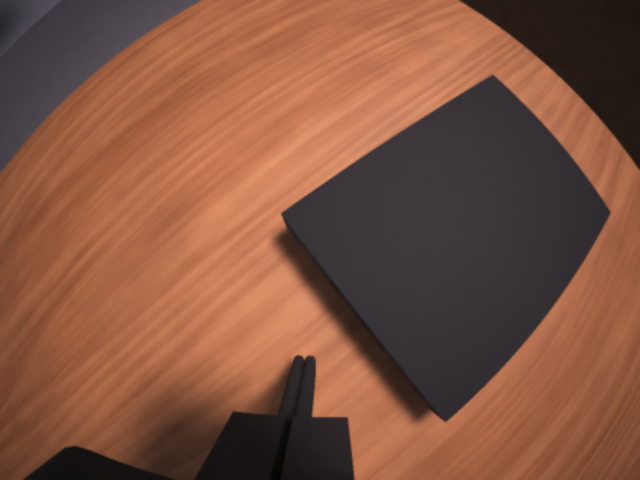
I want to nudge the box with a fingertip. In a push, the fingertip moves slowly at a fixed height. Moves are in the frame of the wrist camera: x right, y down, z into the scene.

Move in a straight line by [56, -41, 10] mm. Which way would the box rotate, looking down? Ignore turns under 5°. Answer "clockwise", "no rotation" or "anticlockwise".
no rotation
